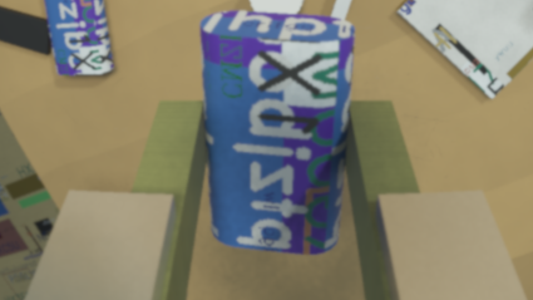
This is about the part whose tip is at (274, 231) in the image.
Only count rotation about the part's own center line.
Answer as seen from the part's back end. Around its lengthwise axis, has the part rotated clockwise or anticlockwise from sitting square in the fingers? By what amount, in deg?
9° clockwise
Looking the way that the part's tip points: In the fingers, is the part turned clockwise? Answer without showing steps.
yes
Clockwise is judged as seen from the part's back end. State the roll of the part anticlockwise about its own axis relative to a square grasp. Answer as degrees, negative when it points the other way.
-9
